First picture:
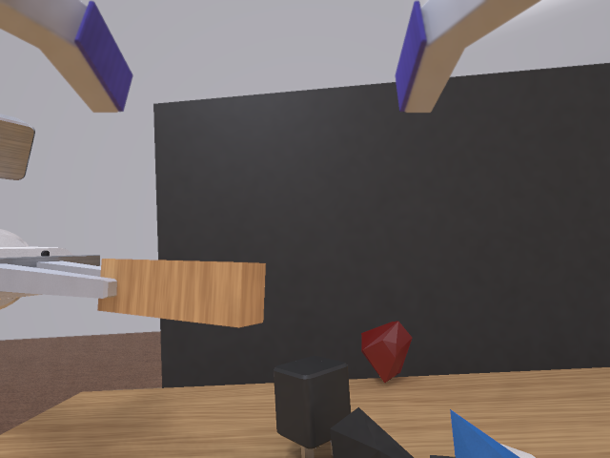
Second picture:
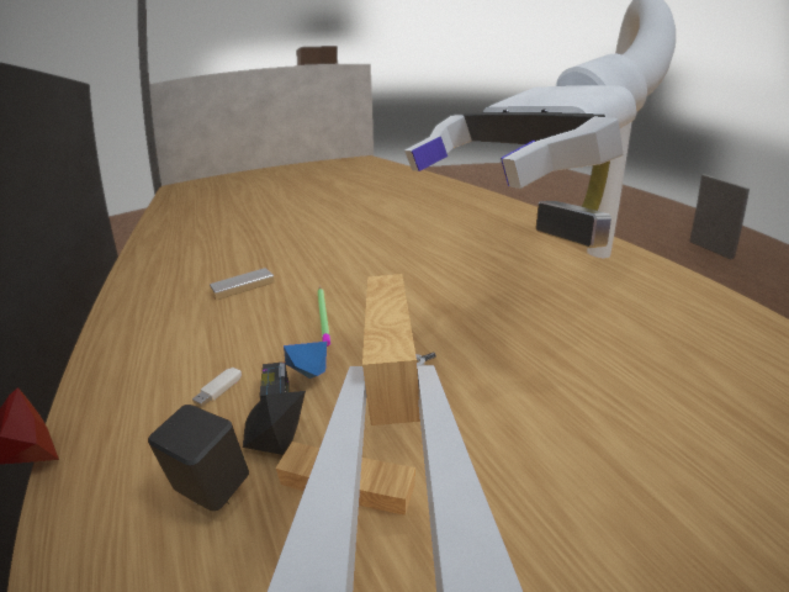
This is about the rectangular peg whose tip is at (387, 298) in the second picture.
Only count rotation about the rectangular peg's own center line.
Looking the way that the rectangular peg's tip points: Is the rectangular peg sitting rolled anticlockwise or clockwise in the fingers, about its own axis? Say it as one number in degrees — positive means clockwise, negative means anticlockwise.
-4
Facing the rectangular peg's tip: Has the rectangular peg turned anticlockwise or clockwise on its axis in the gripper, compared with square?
clockwise
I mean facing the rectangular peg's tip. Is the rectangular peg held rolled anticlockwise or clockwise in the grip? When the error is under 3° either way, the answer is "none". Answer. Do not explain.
clockwise
